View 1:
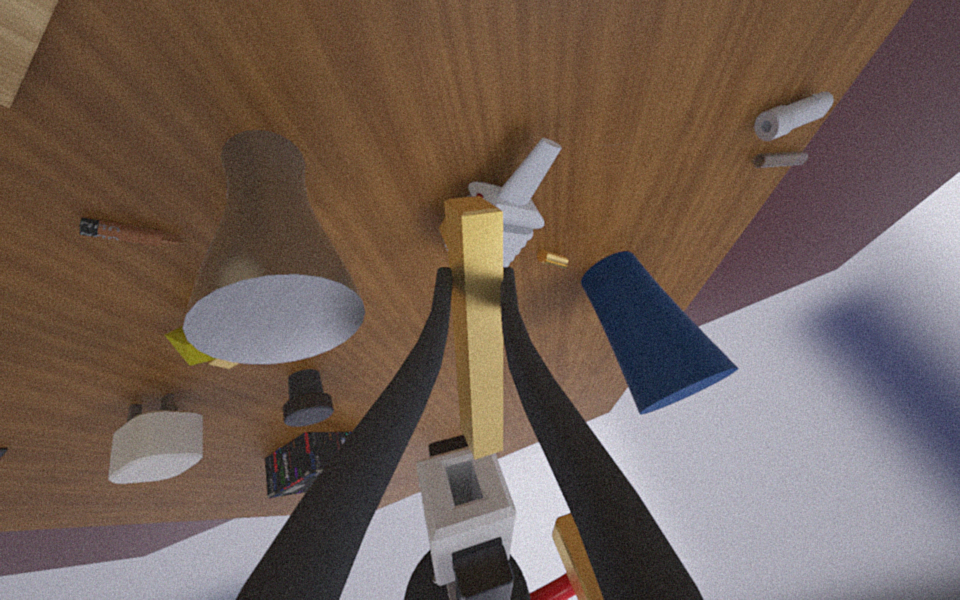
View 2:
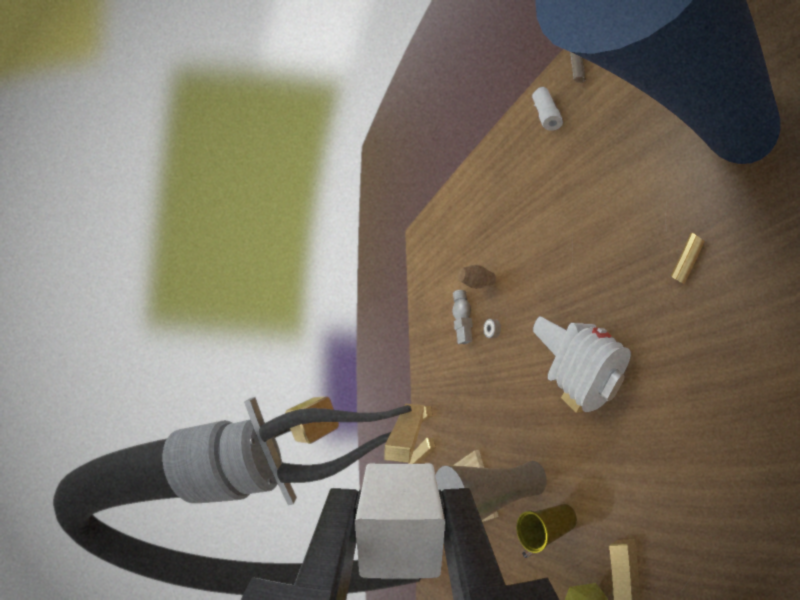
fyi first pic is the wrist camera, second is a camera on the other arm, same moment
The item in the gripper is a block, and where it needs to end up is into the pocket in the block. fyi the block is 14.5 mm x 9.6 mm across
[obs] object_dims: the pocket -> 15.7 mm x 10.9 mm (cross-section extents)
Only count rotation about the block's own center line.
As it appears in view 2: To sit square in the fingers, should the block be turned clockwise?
No
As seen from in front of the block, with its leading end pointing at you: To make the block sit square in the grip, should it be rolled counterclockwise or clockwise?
Counterclockwise
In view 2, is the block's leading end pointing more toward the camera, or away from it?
Toward
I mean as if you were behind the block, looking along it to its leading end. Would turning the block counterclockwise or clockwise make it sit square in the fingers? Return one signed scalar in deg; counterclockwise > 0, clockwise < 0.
-20
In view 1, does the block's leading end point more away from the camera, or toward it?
Away
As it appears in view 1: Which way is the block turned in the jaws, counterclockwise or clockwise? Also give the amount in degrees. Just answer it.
Counterclockwise, 20 degrees
